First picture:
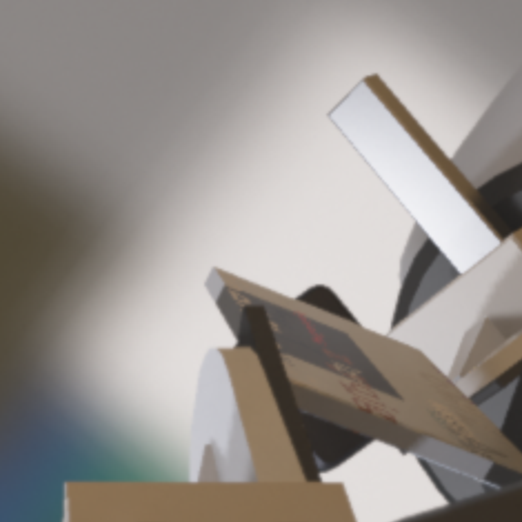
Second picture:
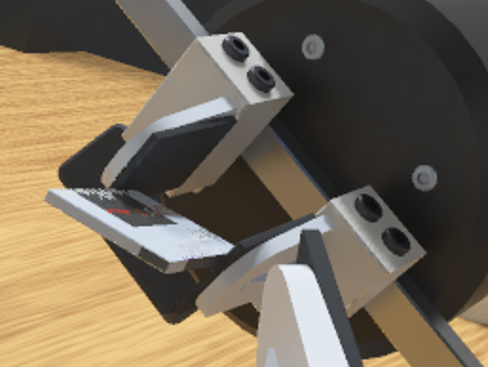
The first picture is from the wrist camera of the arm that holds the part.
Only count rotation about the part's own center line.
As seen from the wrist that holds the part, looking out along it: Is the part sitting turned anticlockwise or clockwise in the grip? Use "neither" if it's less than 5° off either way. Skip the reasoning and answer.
clockwise

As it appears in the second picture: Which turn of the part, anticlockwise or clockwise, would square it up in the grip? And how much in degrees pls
clockwise, 22°

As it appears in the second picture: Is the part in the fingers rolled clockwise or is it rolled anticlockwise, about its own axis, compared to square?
anticlockwise

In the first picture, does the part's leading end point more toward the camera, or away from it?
away

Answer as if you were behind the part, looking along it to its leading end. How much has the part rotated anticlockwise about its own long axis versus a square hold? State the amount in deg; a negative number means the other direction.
-22
